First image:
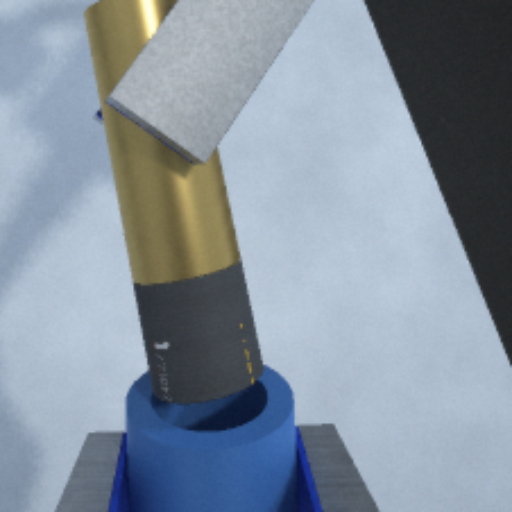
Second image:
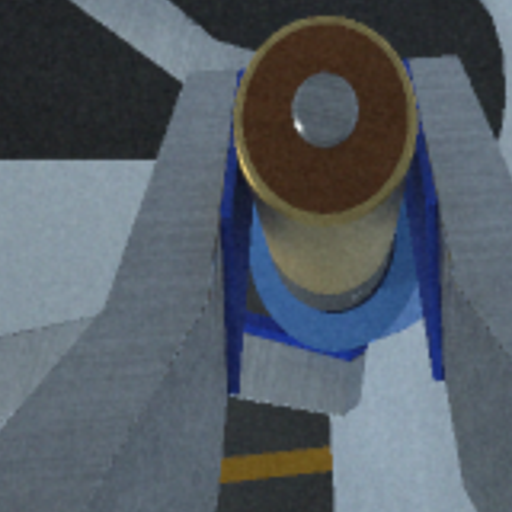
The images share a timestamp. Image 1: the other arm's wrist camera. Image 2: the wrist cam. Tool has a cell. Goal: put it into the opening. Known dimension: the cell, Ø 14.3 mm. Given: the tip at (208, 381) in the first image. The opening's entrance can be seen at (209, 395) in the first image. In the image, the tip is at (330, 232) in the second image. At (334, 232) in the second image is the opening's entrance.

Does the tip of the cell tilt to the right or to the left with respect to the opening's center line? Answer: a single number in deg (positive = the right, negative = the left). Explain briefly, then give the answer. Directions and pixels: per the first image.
Tip at (208, 381)
30 mm back along its center line: (163, 146)
If it were straight, that would be at (198, 145)
The difference has a component of 36.8 px to the left
At about 7.76 px/mm, that's 36.8 / 7.76 = 4.7 mm
Its back end leans asin(4.7 / 30) = 9° that way, so its tip points to the right
Final answer: 9

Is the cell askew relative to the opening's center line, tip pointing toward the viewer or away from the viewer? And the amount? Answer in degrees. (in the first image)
toward, 10°
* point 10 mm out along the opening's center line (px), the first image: (205, 318)
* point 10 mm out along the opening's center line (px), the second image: (315, 229)
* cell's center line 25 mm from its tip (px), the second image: (328, 184)
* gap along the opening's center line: 1.9 mm
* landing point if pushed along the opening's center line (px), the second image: (333, 232)
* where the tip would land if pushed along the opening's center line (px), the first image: (209, 396)

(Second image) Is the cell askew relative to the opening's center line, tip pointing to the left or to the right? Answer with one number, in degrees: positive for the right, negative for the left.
-11
